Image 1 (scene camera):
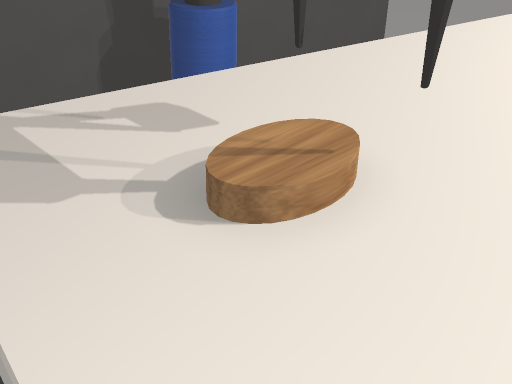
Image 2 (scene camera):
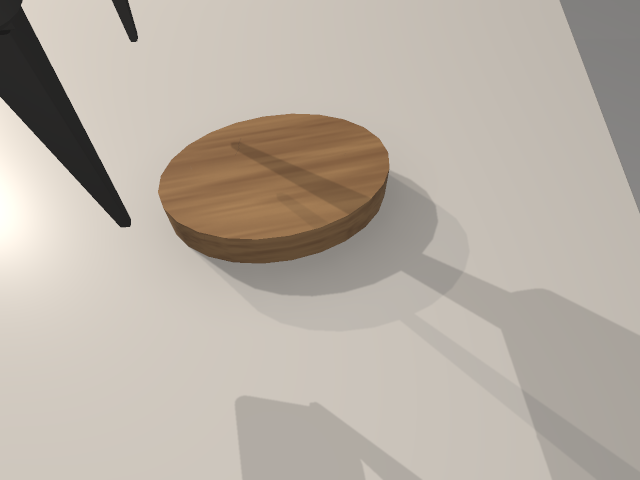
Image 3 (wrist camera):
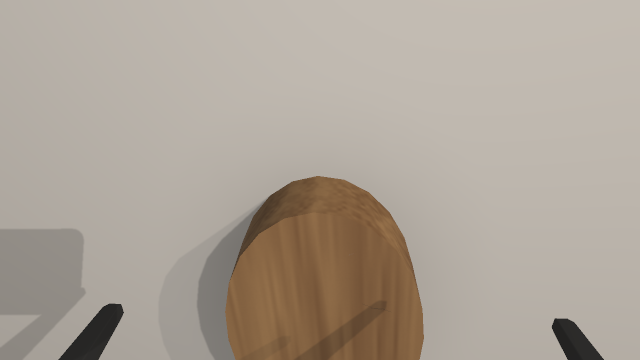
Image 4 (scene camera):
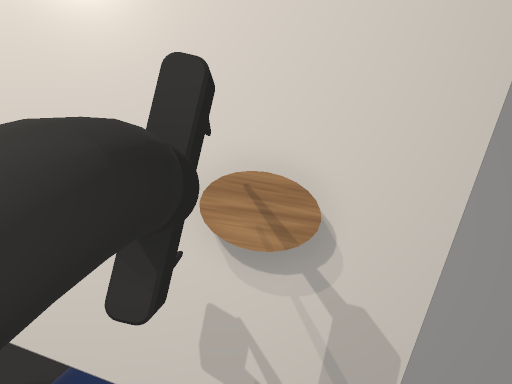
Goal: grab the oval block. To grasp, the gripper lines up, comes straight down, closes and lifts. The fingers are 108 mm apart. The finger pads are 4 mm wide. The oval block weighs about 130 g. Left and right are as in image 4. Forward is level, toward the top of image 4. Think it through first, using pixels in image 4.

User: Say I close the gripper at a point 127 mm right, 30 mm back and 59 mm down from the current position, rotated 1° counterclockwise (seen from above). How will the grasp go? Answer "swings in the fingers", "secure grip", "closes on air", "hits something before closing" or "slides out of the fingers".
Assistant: Open fingertips: [313, 273] and [334, 173]
Their height above the table: 13 mm
Way in: clear.
Between the pads: nothing. They close 4 mm to the side of it.
Answer: closes on air
